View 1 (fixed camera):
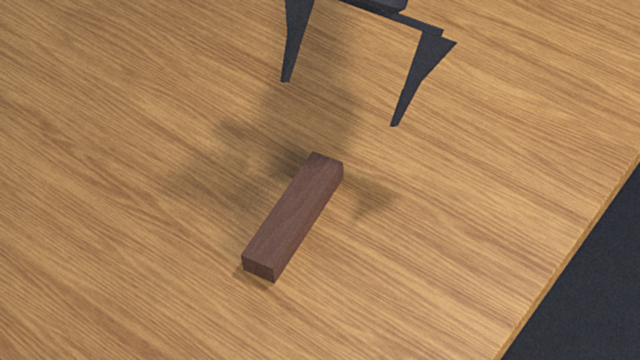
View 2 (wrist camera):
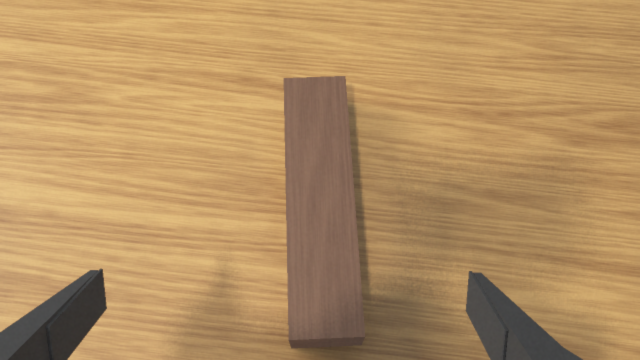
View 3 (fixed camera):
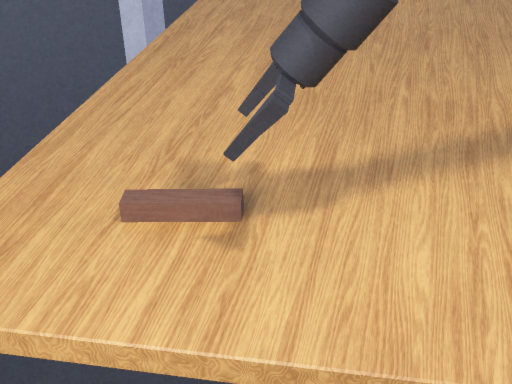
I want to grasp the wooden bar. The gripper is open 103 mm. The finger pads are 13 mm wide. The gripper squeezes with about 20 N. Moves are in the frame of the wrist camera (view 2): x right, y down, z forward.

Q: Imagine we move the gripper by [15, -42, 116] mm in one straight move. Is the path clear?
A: Yes.
